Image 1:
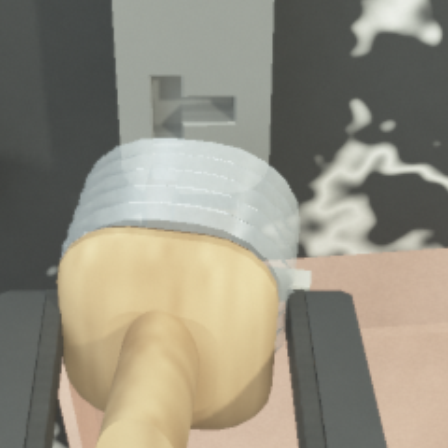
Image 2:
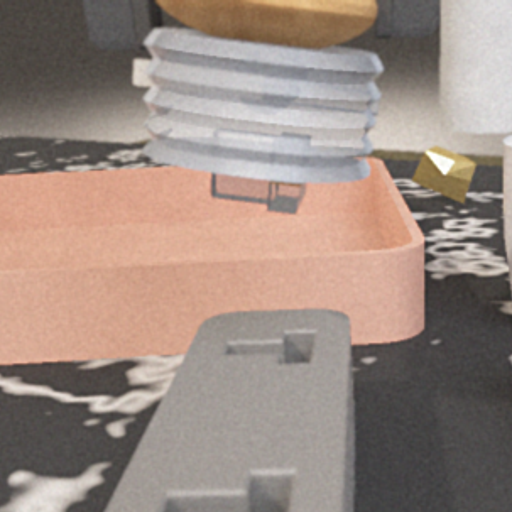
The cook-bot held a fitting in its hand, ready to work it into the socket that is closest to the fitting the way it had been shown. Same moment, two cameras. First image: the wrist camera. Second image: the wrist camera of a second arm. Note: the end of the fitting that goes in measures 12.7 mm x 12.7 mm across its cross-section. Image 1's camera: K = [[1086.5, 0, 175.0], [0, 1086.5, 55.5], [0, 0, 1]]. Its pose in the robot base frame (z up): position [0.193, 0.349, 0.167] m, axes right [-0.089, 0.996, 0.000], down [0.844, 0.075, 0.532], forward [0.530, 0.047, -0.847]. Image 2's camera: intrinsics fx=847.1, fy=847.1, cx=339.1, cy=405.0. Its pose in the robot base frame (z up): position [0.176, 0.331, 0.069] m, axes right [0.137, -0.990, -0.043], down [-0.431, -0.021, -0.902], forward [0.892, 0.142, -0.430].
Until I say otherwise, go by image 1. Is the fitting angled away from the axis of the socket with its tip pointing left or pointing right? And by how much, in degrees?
Right, 9°
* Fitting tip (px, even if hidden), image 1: (195,199)
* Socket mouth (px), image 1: (193,111)
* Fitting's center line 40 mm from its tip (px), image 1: (147,423)
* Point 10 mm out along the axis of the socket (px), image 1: (194,148)
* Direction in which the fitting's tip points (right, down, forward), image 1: [0.15, -0.54, 0.83]
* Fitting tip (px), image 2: (257,200)
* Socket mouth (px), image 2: (269,346)
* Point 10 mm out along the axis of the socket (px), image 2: (264,283)
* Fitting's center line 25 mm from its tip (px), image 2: (271,7)
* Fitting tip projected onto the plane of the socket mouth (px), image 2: (269,346)
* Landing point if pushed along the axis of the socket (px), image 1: (193,112)
